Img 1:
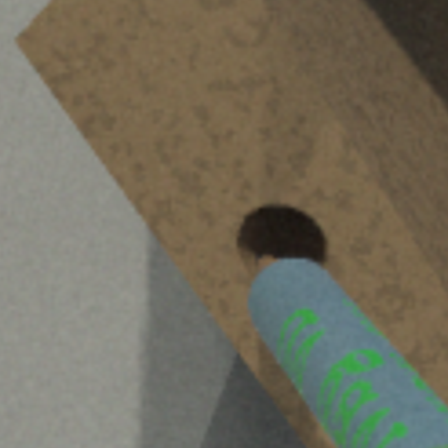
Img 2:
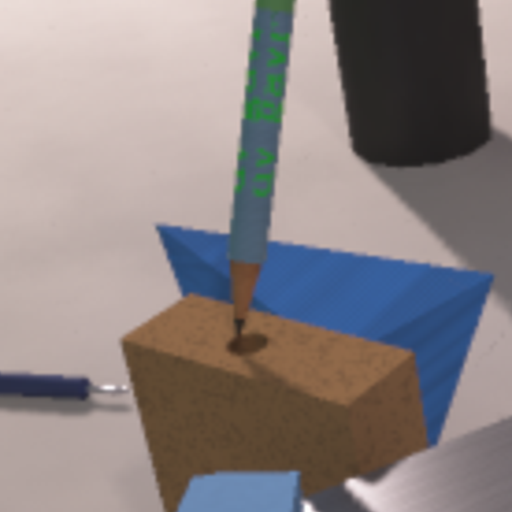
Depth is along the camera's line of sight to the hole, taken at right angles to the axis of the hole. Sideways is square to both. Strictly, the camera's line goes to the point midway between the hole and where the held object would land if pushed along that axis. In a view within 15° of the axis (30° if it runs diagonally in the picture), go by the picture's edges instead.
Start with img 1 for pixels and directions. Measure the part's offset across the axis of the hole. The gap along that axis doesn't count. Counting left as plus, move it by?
-1.7 mm
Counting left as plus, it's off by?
1.7 mm
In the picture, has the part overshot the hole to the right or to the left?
It has overshot to the left.
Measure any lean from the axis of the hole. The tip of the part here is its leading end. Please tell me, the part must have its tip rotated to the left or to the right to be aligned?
To the right.
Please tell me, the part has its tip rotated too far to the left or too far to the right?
Too far to the left.
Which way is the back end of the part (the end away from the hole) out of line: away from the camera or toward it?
Toward it
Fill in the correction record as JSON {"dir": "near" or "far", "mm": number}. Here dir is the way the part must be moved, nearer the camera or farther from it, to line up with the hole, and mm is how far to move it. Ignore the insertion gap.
{"dir": "near", "mm": 0.9}
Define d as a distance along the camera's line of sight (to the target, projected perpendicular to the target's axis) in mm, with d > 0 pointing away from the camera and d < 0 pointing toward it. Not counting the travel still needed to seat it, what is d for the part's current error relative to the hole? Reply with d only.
0.9
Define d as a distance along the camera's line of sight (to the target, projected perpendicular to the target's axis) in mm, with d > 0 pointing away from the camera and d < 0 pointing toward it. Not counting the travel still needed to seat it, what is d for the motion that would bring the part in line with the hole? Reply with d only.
-0.9
